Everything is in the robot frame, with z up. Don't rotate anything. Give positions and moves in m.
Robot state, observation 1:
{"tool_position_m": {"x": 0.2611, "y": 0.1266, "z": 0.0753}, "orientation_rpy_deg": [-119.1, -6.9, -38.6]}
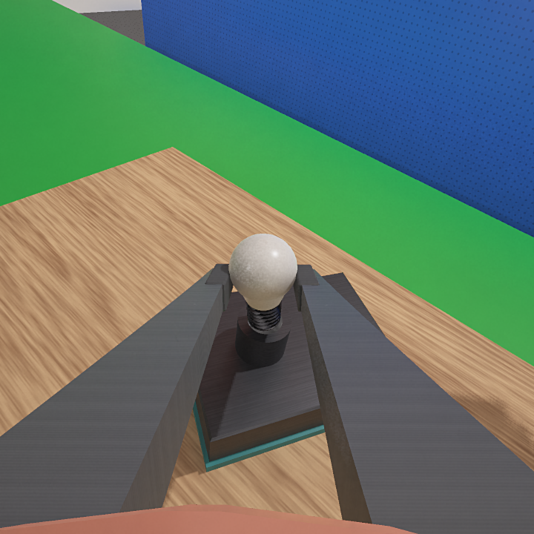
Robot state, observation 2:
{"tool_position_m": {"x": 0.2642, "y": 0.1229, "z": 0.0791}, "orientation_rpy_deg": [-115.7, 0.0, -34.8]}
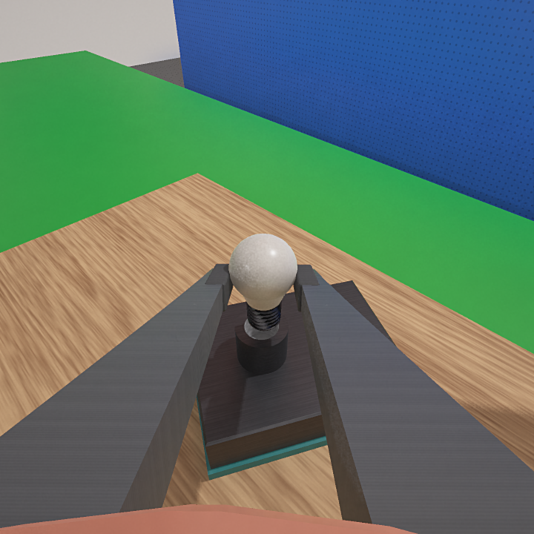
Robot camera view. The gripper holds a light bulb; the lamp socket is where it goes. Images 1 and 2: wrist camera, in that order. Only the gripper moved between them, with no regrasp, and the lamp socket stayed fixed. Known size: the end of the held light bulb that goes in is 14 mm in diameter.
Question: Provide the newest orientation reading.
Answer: [-115.7, 0.0, -34.8]
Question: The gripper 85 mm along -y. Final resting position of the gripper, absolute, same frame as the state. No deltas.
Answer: {"x": 0.2642, "y": 0.0379, "z": 0.0791}
